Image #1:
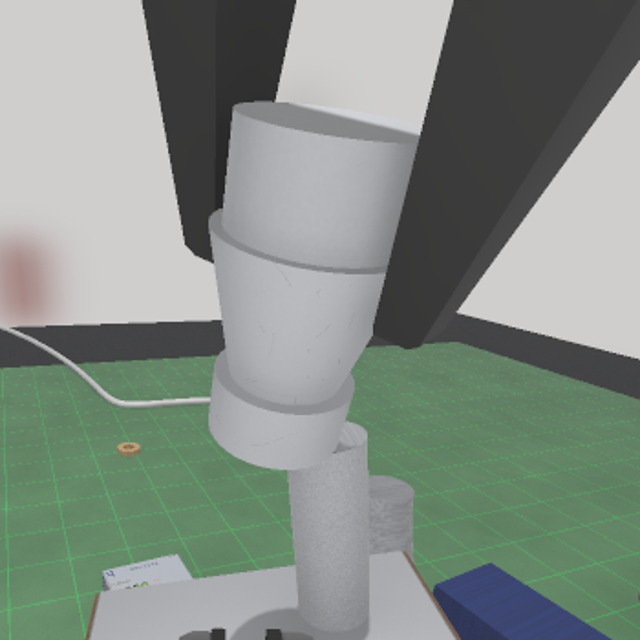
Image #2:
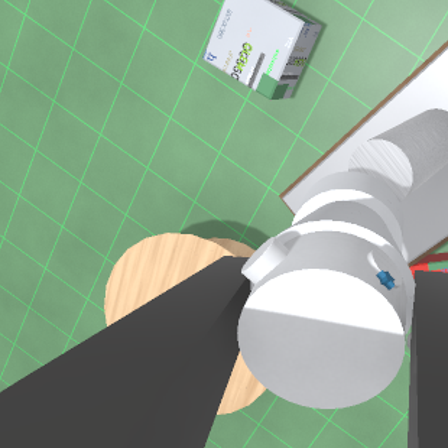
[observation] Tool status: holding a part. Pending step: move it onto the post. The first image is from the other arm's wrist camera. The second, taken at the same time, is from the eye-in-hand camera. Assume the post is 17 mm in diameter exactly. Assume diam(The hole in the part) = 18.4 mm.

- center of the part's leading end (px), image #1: [273, 426]
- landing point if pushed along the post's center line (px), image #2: [360, 213]
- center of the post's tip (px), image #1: [325, 435]
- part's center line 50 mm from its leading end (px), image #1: [332, 142]
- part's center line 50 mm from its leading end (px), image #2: [323, 334]
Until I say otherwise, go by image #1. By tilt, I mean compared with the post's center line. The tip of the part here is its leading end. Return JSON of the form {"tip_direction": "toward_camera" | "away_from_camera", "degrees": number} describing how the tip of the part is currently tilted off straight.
{"tip_direction": "away_from_camera", "degrees": 13.3}
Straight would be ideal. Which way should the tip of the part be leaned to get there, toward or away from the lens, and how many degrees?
Toward the lens, 13.3°
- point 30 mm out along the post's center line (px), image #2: [323, 211]
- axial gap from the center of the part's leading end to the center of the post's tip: 6 mm
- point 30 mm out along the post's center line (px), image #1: [318, 290]
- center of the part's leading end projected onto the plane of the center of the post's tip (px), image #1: [275, 452]
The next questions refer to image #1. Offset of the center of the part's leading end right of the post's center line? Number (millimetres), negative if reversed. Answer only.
-10
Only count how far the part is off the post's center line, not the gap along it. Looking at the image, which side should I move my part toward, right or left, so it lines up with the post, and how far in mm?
Right, 10 mm
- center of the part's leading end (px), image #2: [351, 221]
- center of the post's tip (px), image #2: [379, 173]
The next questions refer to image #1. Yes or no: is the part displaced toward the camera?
Yes
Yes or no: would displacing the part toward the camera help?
No
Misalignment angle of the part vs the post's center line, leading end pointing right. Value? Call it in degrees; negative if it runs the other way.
-14.3
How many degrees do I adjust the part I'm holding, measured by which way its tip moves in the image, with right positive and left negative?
14.3°
